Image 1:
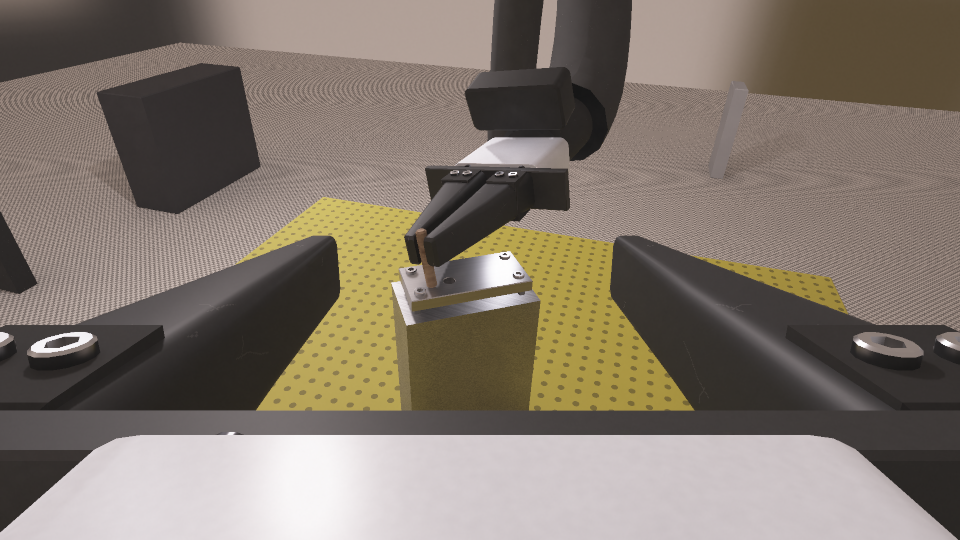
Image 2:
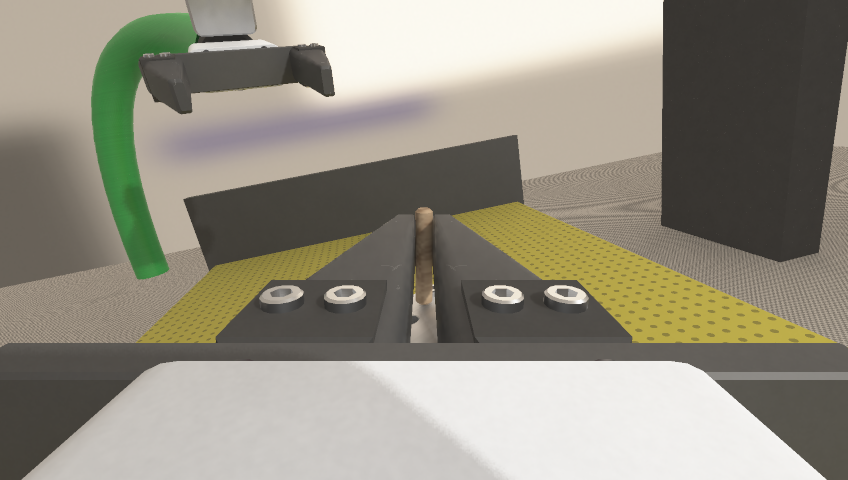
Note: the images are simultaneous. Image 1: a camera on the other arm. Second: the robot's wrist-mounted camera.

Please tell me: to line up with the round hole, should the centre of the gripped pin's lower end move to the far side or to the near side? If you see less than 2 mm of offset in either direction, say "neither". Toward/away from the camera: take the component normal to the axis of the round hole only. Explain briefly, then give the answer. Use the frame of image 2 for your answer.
Image 2: bottom at [424, 302], round hole at [409, 319]
Image 1: bottom at [432, 286], round hole at [449, 280]
Let g be the gap along the axis, d the offset away from image 2's camera, and s the offset to the right in image 2
s ≈ 5.4 mm
In image 2 it looks 4.2 mm out along the axis: 0.88 g + 0.47 d - 0.01 s = 4.2
In image 1 it looks -2.6 mm out along the axis: 0.83 g - 0.51 d + 0.22 s = -2.6
Solving: g = 0.5 mm, d = 8.2 mm
Answer: Near side
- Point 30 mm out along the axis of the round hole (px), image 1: [448, 226]
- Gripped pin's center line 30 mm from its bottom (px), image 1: [420, 230]
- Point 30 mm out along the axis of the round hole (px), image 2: [388, 222]
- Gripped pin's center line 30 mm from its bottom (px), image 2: [424, 208]
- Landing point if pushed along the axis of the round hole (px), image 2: [424, 303]
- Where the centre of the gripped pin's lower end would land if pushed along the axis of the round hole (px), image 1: [432, 287]
